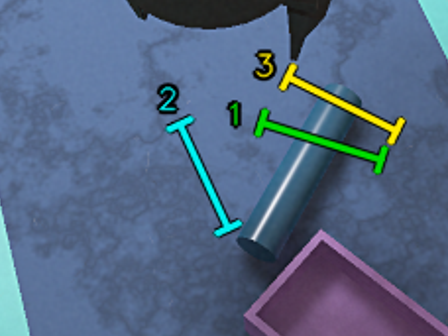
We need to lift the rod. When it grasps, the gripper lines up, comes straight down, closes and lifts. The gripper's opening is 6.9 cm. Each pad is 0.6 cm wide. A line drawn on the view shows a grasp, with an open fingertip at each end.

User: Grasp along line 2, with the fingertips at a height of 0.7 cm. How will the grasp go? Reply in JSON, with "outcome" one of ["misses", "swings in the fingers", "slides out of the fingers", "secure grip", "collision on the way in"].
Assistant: {"outcome": "misses"}
